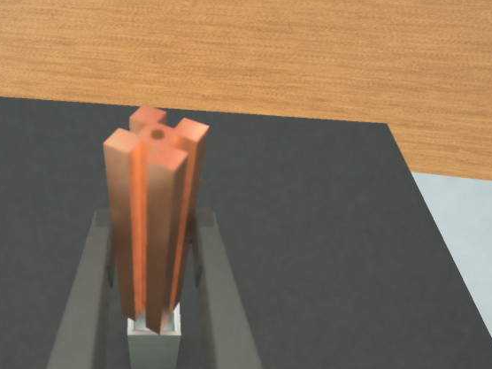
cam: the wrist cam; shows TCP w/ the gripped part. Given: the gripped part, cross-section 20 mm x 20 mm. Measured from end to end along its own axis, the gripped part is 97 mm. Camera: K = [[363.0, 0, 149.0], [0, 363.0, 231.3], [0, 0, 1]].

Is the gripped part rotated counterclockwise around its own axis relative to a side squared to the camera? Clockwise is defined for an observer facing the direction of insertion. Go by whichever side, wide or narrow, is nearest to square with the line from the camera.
No
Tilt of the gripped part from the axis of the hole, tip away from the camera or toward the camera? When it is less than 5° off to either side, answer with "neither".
neither
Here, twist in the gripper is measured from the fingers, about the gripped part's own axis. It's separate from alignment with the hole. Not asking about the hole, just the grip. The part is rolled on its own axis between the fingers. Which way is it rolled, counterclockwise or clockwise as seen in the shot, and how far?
Clockwise, 29°
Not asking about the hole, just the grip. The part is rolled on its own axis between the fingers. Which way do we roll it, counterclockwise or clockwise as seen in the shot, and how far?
Counterclockwise, 29°
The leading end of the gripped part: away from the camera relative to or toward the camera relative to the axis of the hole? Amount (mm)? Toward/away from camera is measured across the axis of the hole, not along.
5.7 mm toward
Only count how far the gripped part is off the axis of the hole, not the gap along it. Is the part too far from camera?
No
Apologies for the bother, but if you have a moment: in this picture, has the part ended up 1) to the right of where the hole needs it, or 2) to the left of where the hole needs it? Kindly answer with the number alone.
2
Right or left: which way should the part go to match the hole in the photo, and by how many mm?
Right, 1.3 mm
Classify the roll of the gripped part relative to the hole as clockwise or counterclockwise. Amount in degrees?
29° clockwise
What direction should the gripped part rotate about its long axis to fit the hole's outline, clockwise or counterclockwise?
Counterclockwise
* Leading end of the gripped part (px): x=151, y=307
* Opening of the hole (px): x=154, y=310
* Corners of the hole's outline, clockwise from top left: x=134, y=292, x=173, y=293, x=174, y=329, x=133, y=329
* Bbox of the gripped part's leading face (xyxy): [121, 281, 180, 335]
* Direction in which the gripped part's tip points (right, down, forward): [-0.01, 0.62, 0.79]
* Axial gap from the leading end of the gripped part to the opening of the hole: 14.8 mm
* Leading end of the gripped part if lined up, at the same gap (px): x=154, y=296
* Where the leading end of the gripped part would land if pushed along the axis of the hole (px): x=151, y=321
